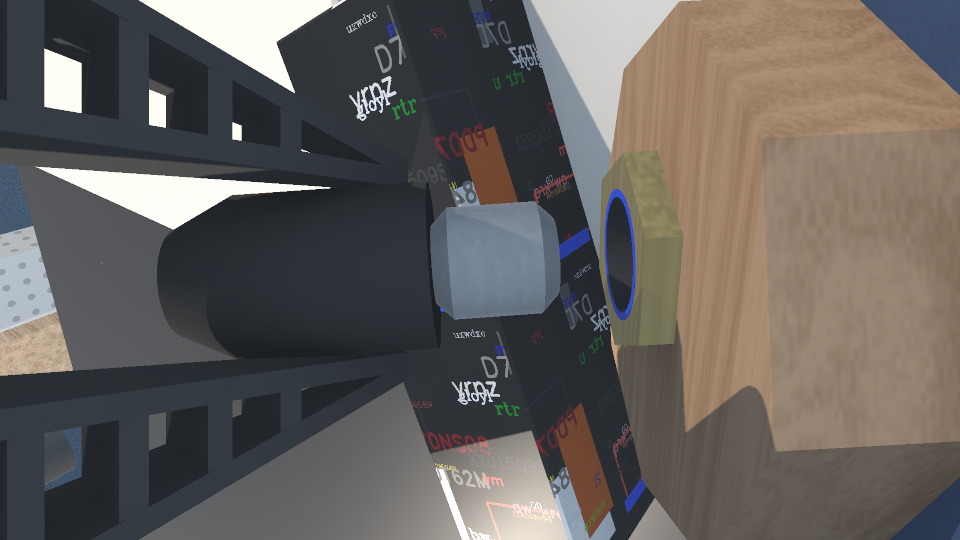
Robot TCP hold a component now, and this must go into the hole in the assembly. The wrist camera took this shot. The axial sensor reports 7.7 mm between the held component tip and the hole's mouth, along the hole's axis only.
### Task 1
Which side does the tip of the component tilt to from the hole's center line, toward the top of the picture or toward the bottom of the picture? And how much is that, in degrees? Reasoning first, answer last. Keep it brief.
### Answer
Tip at (554, 256)
30 mm back along its center line: (295, 274)
If it were straight, that would be at (295, 269)
The difference has a component of 4.7 px toward the bottom of the picture
At about 8.67 px/mm, that's 4.7 / 8.67 = 0.5 mm
Its tail end leans asin(0.5 / 30) = 1° that way, so its tip points toward the top of the picture
Final answer: 1° up
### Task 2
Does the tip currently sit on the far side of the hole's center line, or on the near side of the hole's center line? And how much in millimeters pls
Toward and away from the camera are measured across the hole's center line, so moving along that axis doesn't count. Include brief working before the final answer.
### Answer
Tip at (554, 256), hole at (618, 254)
Gap along the axis ≈ 7.7 mm
Pushed straight in, it lands at (620, 252)
Its miss has a component of 2.4 px to the near side
Scale that way ≈ 1.96 px/mm
Offset = 2.4 / 1.96 = 1.2 mm
Final answer: 1.2 mm to the near side
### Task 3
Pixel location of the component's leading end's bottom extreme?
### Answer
(557, 294)
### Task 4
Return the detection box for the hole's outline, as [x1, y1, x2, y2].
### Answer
[606, 196, 633, 312]
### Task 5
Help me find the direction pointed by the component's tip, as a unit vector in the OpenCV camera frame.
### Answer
[1.00, -0.07, 0.01]
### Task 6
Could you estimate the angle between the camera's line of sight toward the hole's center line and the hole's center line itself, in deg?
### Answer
77
